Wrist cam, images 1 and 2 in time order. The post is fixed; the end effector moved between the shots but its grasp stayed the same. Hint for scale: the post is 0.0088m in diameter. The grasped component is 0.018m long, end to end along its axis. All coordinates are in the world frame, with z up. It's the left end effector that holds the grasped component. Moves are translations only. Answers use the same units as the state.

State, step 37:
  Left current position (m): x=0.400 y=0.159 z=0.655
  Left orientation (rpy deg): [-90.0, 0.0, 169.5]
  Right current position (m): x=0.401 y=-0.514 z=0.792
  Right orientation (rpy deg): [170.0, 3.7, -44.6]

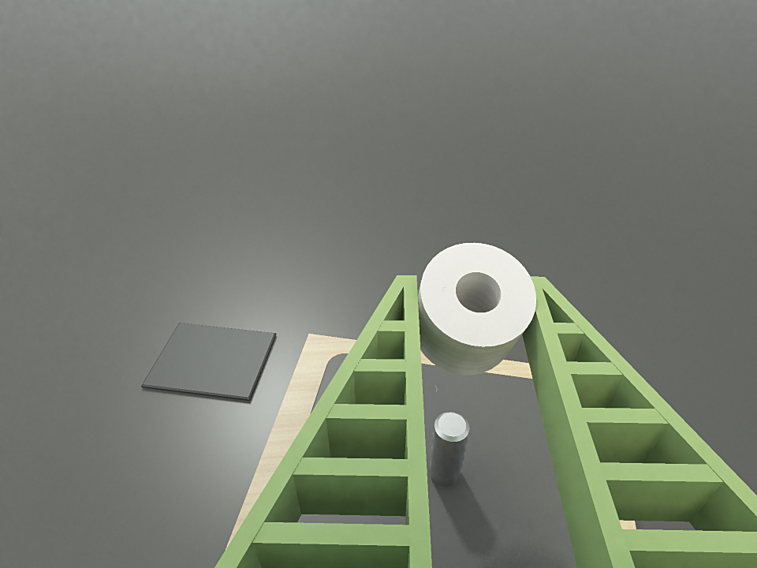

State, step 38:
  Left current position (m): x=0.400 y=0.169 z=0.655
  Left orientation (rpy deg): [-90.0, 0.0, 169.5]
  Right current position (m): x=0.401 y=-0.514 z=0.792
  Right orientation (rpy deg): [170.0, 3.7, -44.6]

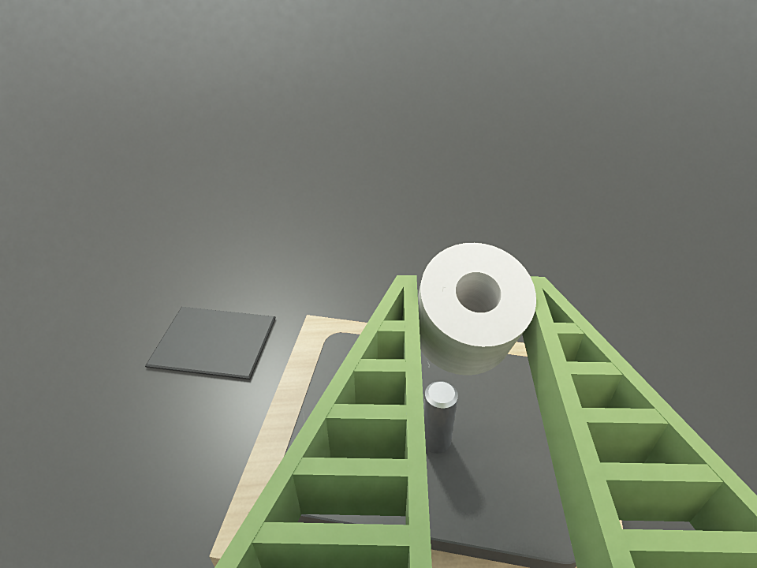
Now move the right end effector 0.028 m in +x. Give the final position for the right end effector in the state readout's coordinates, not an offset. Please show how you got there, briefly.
Now at x=0.401 y=-0.514 z=0.792
Move by x=0.028 y=0.000 z=0.000
x: 0.401 + 0.028 = 0.429
y: -0.514 + 0.000 = -0.514
z: 0.792 + 0.000 = 0.792
=> x=0.429 y=-0.514 z=0.792
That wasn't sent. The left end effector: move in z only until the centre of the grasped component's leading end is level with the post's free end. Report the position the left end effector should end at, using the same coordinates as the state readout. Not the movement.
x=0.400 y=0.169 z=0.630
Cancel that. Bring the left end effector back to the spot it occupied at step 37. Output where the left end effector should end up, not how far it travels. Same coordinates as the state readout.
x=0.400 y=0.159 z=0.655
